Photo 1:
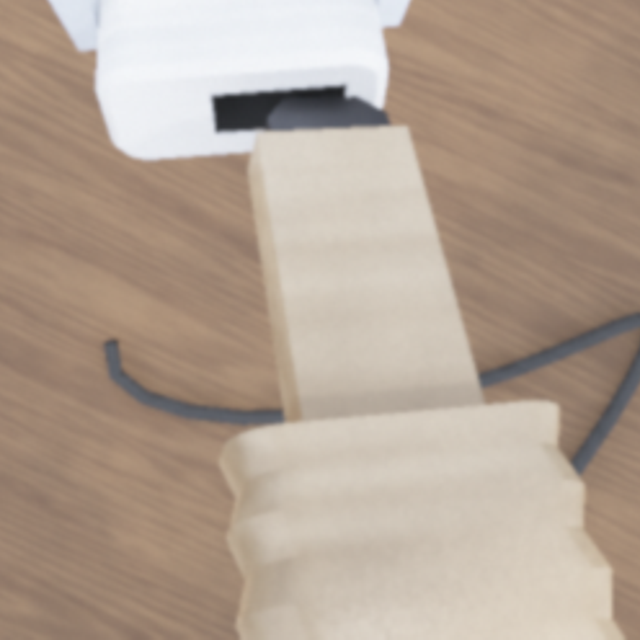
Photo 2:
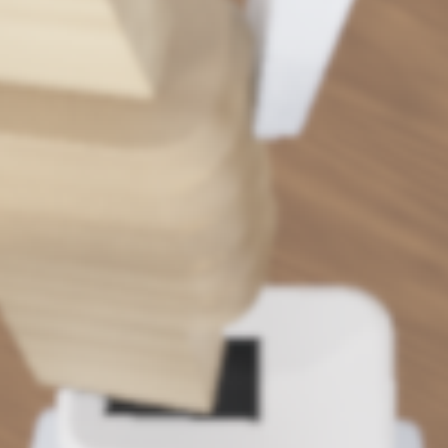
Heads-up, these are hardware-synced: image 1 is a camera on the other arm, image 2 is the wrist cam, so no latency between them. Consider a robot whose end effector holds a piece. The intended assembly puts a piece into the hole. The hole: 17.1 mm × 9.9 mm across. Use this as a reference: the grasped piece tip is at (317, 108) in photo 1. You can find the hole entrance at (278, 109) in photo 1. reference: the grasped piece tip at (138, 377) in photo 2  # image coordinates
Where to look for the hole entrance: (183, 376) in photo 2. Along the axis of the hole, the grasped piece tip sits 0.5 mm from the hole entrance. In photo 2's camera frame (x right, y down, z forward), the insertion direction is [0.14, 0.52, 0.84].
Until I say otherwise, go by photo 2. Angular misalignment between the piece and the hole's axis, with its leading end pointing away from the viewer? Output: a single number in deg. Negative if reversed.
1
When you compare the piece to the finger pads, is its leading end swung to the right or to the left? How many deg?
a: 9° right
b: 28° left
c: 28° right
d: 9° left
a
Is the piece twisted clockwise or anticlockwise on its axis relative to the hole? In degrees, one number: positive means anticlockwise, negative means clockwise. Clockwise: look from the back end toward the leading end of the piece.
-9
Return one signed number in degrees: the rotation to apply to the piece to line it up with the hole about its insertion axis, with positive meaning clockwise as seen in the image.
-9
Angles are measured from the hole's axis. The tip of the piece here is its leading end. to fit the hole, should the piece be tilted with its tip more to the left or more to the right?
left
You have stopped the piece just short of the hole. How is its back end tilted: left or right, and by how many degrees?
Left, 4°
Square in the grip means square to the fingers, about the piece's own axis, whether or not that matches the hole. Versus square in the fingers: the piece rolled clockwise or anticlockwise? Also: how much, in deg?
Clockwise, 17°
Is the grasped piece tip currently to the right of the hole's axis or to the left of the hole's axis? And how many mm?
Left, 4.9 mm
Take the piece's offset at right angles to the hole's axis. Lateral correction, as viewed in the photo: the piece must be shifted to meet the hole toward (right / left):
Right
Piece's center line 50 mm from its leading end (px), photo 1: (411, 550)
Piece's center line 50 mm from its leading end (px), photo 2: (61, 173)
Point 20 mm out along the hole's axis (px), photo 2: (175, 301)
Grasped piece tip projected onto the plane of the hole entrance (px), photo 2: (138, 379)
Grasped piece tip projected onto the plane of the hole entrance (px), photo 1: (316, 104)
